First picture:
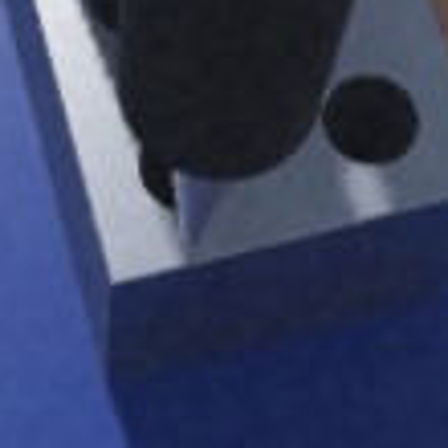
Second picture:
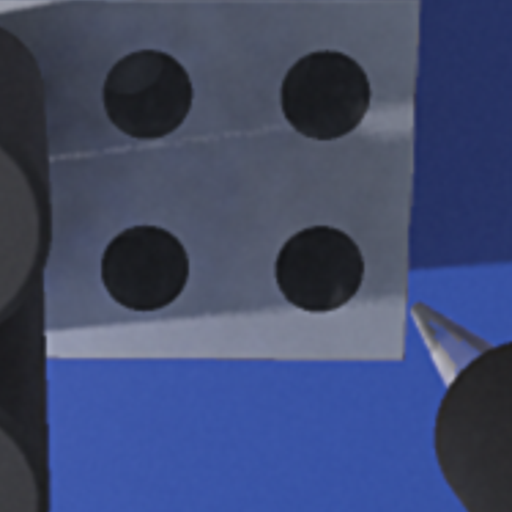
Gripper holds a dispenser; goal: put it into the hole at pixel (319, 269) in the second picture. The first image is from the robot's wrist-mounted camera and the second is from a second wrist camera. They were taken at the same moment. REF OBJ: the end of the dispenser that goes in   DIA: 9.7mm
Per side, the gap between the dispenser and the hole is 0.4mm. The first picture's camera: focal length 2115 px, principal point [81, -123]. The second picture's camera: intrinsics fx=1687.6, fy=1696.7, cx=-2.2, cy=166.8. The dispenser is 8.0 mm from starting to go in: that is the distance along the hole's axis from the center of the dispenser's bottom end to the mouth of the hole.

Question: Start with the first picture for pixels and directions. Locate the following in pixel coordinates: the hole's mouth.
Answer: [186, 165]

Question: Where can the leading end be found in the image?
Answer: [191, 238]

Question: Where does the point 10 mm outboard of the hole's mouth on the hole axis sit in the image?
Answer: [191, 133]

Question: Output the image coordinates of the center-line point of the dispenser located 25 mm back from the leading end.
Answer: [205, 156]

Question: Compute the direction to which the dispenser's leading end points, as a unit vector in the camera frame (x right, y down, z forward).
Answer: [-0.01, 0.45, 0.89]

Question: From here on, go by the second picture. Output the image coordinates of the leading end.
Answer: [419, 310]

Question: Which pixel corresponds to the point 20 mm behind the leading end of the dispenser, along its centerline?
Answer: [464, 358]

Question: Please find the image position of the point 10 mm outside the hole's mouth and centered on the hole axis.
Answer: [334, 289]

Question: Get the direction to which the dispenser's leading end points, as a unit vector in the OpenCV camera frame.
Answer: [0.02, -0.16, 0.99]

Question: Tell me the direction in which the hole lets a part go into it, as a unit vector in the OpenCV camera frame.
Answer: [0.02, -0.17, 0.99]

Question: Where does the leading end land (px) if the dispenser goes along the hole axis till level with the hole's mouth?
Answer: [404, 293]

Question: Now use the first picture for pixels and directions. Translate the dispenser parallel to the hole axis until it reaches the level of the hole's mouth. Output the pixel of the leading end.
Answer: [187, 260]

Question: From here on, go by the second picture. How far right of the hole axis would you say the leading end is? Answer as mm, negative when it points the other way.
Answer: 10

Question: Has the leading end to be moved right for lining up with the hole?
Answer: no

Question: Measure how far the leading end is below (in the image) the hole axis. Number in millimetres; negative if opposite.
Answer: 3

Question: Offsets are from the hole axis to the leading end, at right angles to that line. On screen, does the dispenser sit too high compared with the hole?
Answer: No

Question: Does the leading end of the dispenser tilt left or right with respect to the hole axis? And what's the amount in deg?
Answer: 0 degrees

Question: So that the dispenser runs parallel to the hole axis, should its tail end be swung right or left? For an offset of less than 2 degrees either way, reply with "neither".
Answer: neither
